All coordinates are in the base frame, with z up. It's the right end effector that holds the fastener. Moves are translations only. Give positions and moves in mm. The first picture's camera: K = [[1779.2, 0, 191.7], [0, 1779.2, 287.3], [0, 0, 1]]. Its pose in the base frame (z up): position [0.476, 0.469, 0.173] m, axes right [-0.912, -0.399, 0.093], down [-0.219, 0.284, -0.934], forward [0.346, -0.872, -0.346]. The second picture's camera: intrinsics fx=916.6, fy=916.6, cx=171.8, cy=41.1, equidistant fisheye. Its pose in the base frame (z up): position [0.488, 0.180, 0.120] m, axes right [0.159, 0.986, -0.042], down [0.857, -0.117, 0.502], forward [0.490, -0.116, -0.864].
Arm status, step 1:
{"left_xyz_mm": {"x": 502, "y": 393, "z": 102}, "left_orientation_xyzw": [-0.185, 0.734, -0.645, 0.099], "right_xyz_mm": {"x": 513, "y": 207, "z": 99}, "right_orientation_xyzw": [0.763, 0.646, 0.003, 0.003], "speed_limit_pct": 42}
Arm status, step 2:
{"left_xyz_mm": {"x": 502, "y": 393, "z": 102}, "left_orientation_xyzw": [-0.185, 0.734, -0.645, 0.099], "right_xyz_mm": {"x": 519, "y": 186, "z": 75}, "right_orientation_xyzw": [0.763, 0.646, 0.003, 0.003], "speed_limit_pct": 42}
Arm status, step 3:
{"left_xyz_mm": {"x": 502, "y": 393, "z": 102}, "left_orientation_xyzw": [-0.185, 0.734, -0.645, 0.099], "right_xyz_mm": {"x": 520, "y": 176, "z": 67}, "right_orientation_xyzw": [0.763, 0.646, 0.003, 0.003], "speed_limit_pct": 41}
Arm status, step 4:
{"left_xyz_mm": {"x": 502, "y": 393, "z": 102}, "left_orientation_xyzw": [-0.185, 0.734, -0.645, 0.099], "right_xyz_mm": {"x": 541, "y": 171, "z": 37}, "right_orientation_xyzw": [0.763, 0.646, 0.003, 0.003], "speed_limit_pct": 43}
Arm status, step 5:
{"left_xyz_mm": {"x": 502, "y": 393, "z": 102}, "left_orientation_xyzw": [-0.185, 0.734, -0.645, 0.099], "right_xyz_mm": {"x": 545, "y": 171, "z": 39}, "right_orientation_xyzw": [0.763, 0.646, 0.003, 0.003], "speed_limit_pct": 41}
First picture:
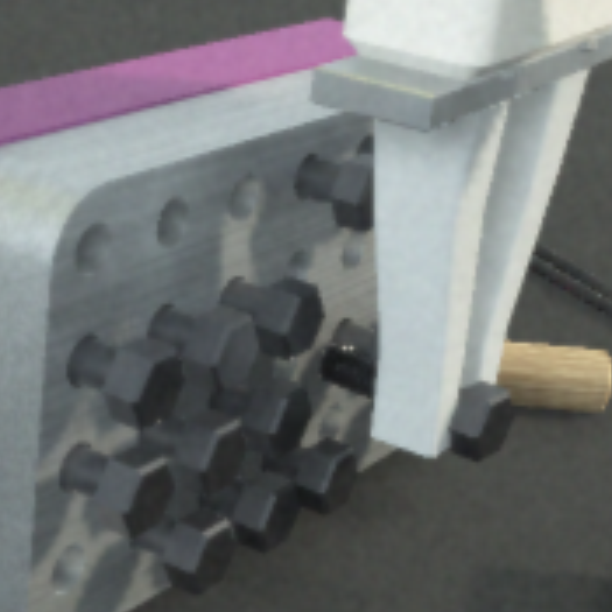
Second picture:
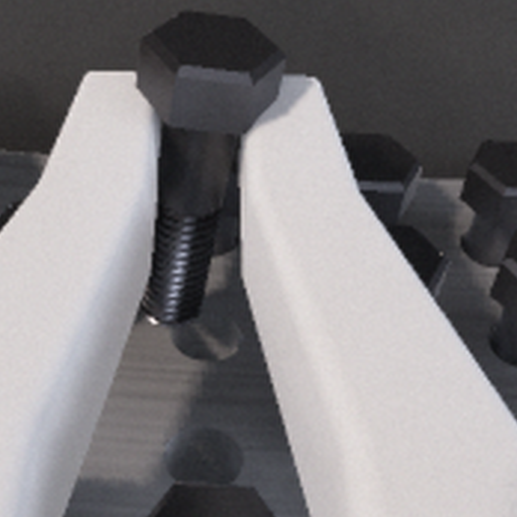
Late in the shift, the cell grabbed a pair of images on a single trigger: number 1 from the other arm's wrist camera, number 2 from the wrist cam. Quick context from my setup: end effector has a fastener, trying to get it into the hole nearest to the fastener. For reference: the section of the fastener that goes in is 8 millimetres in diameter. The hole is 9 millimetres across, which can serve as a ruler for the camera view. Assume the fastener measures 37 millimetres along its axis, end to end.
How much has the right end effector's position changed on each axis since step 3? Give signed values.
{"x": 25, "y": -5, "z": -28}

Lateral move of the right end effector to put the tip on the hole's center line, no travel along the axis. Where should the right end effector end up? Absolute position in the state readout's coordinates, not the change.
{"x": 546, "y": 176, "z": 37}
